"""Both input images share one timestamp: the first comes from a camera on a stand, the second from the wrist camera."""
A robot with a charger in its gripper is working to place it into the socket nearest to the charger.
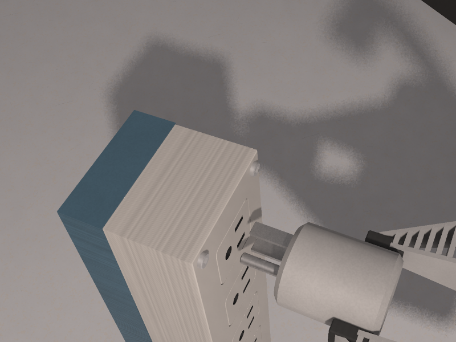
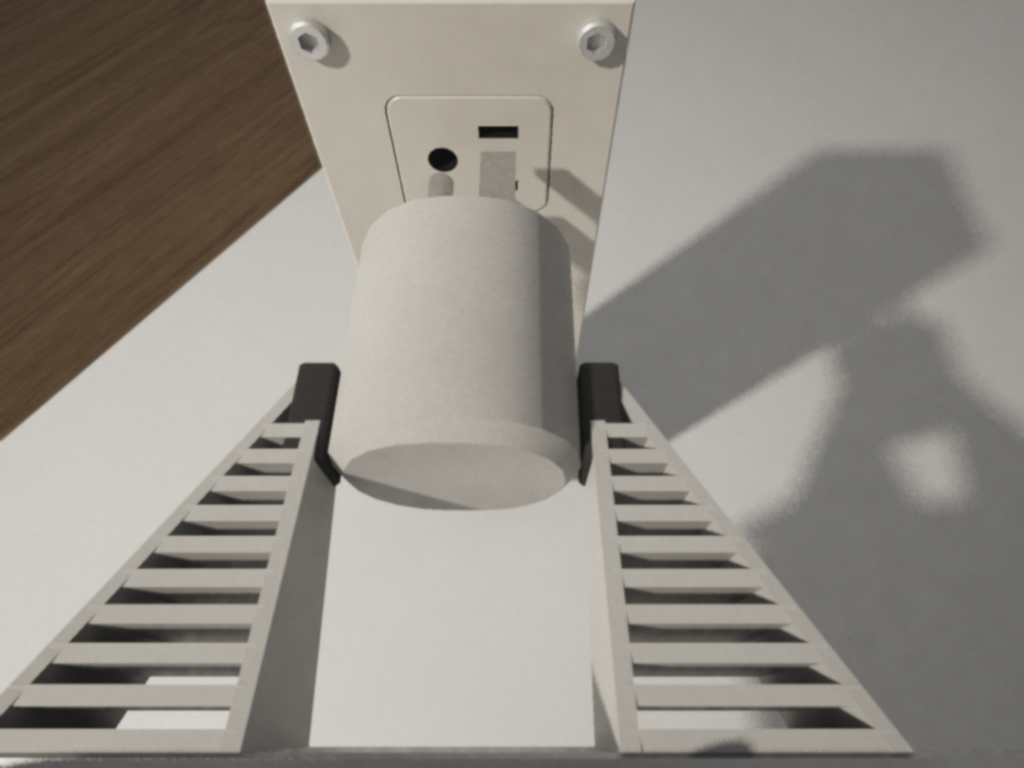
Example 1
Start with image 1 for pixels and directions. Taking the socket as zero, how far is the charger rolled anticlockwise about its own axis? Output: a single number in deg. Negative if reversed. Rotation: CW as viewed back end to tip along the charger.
0
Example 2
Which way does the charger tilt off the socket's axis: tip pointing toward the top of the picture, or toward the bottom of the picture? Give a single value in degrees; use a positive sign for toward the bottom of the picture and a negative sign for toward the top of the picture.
0
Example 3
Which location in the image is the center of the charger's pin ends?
(247, 246)
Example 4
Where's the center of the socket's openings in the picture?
(234, 241)
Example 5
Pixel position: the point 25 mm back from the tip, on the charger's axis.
(304, 267)
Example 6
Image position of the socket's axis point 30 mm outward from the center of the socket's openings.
(302, 266)
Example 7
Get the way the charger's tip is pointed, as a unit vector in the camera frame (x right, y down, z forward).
[-0.90, -0.30, 0.33]
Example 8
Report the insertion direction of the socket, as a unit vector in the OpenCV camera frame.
[-0.90, -0.30, 0.33]
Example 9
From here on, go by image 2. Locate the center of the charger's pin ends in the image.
(472, 180)
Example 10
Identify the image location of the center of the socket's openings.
(472, 160)
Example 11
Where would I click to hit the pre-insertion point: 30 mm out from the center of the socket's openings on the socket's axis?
(466, 281)
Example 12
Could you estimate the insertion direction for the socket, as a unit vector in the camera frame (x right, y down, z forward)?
[0.00, -0.87, 0.48]
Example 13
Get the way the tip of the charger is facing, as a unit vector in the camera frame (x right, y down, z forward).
[0.00, -0.88, 0.48]
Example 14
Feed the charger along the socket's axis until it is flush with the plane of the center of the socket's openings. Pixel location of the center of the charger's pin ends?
(473, 159)
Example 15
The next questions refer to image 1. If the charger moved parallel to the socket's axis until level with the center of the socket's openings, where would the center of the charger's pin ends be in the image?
(234, 241)
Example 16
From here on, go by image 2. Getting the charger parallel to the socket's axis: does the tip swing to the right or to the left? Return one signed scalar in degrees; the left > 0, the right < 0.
0
